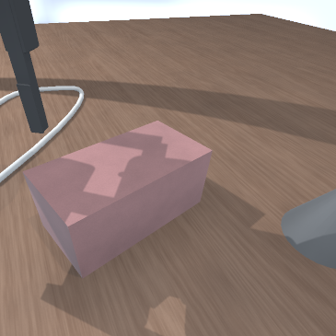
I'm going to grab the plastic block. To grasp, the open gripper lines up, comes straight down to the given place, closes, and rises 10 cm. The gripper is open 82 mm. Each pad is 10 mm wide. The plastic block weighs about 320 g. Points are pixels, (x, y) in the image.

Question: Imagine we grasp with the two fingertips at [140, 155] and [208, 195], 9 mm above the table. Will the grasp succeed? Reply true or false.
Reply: true
